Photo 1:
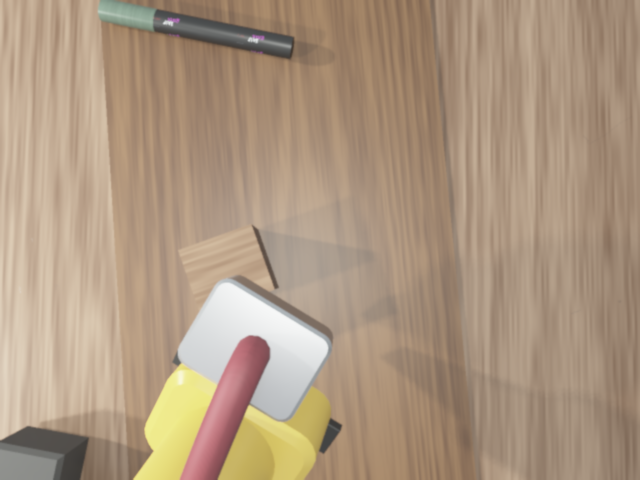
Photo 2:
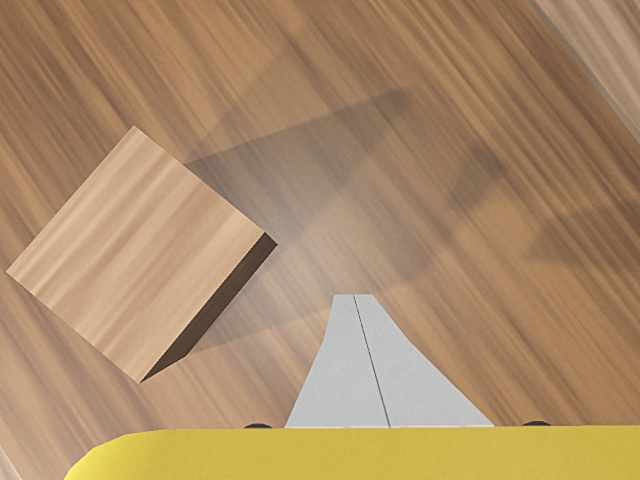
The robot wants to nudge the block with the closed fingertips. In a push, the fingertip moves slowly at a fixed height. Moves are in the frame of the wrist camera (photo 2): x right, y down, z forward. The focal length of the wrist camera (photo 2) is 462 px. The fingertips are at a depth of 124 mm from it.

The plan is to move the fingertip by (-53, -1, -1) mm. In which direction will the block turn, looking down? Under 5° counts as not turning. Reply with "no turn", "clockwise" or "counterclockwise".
clockwise

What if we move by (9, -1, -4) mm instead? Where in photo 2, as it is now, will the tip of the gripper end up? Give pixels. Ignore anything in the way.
(386, 310)

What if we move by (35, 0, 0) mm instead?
(481, 313)

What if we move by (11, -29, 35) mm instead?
(378, 211)

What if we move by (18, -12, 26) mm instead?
(400, 264)

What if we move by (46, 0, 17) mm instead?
(497, 304)

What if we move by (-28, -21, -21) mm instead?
(234, 232)
